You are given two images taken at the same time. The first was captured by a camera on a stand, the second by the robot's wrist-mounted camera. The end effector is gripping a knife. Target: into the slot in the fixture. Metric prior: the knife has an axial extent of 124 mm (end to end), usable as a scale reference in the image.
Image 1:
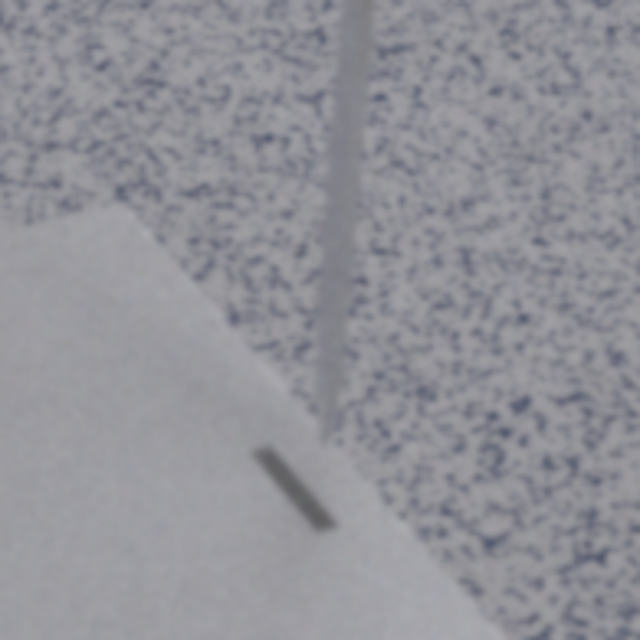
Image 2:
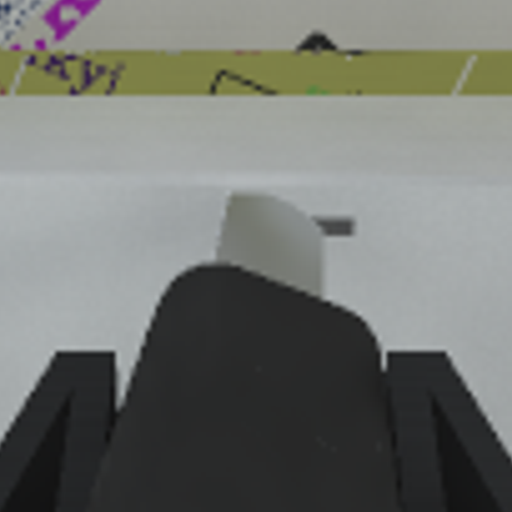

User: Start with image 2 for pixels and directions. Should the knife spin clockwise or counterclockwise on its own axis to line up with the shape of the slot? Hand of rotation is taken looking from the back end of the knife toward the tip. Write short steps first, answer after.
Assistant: Across its tip, its midline runs from (262, 194) to (290, 205)
Matched to the slot, that would run from (261, 199) to (291, 199)
So it's rolled about 21° clockwise
=> counterclockwise

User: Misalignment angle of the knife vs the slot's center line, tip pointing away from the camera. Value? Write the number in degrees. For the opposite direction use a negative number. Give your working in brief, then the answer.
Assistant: If it were straight, the knife would be seen about 16° from end-on
It's seen about 12° from end-on
Its back end leans 16 - 12 = 4° towards the camera, so its tip points away from the camera
=> +4

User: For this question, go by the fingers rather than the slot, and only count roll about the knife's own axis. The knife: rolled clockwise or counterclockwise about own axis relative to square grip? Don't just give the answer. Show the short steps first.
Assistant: Across its tip, its midline runs from (262, 194) to (290, 205)
Square in the fingers, that would run from (261, 199) to (291, 199)
So it's rolled about 21° clockwise
=> clockwise

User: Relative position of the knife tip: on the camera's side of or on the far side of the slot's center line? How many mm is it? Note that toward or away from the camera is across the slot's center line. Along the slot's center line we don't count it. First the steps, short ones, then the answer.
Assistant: Image 2: tip at (276, 199), slot at (303, 227)
Image 1: tip at (322, 433), slot at (293, 488)
Let g be the gap along the axis, d the offset away from image 2's camera, and s the offset to the right in image 2
s ≈ -3.0 mm
In image 2 it looks -3.5 mm out along the axis: 0.29 g + 0.96 d + 0.02 s = -3.5
In image 1 it looks 4.3 mm out along the axis: 0.83 g - 0.27 d - 0.48 s = 4.3
Solving: g = 2.1 mm, d = -4.2 mm
=> 4.2 mm to the camera's side

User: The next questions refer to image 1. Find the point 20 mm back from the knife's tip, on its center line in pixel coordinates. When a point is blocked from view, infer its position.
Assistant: (342, 197)

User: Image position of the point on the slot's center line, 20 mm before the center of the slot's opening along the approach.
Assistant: (300, 259)

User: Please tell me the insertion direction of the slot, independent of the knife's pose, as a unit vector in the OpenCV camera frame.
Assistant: [0.03, 0.75, 0.66]

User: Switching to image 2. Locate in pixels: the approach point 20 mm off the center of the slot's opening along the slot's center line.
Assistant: (307, 279)

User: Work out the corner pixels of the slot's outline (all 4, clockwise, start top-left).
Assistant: (252, 219), (354, 219), (354, 235), (252, 234)

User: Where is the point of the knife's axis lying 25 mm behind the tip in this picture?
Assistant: (271, 250)

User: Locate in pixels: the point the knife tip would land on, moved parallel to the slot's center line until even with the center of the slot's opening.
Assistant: (276, 195)

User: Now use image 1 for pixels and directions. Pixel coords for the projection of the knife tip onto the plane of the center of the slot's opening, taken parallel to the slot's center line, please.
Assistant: (321, 455)

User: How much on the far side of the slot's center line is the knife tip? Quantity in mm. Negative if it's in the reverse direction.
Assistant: +4.7
